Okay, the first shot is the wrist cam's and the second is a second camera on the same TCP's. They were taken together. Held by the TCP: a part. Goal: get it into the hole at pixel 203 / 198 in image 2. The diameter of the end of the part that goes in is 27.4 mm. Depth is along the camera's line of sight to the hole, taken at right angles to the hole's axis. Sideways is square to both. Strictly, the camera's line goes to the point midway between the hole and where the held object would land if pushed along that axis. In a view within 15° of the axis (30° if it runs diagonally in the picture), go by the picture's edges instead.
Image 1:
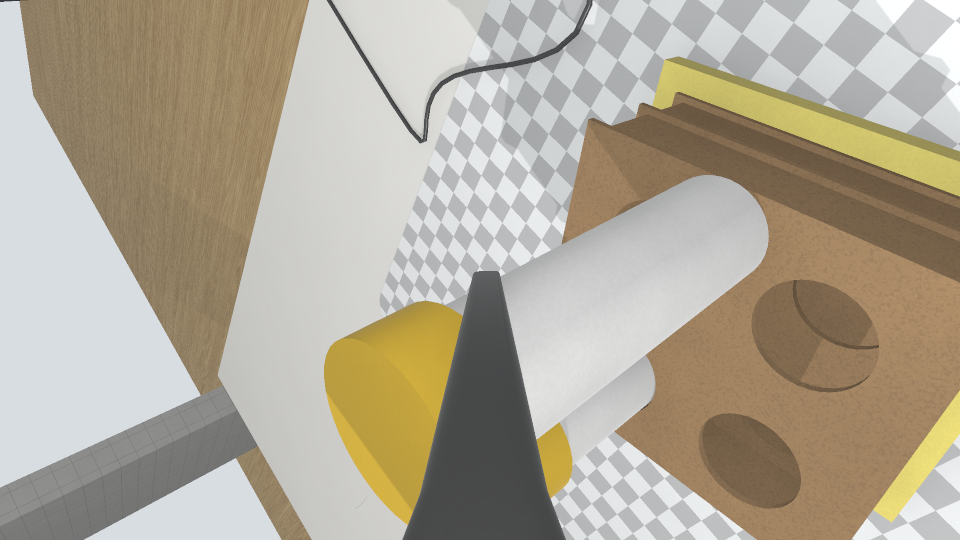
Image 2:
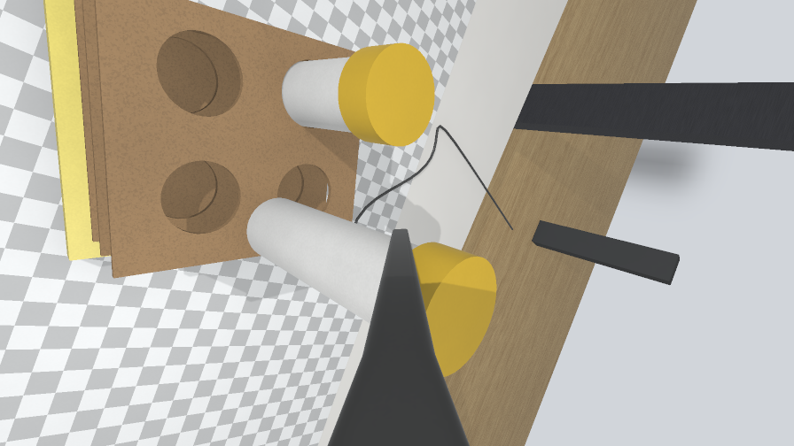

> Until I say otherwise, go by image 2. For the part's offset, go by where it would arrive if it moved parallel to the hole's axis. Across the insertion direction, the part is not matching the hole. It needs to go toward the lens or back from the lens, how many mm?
Toward the lens, 33 mm.
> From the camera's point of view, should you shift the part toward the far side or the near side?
The near side
